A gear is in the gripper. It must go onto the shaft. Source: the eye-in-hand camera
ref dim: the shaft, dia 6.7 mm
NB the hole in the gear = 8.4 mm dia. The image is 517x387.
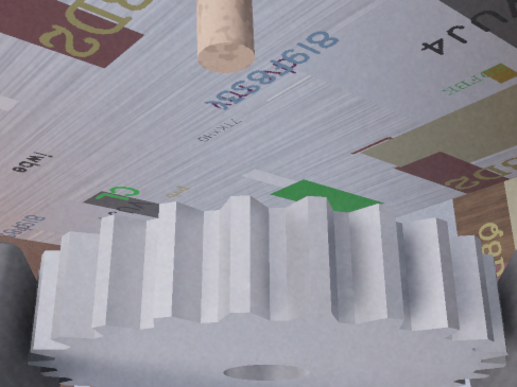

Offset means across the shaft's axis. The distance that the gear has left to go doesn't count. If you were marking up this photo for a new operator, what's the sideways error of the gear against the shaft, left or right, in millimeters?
Right, 3.3 mm
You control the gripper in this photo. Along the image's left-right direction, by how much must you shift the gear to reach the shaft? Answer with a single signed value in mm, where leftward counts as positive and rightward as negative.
+3.3 mm
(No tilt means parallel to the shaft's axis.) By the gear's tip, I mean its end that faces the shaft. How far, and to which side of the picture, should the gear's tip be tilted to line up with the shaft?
2° to the left
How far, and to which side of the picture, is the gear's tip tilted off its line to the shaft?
2° to the right
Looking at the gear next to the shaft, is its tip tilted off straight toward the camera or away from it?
Its tip is tilted off away from the camera.
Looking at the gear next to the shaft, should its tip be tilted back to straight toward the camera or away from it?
Its tip should be tilted back toward the camera.
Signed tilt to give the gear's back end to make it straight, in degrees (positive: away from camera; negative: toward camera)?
+4°
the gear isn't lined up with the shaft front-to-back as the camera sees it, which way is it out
forward, toward the camera
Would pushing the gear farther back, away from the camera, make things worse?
No
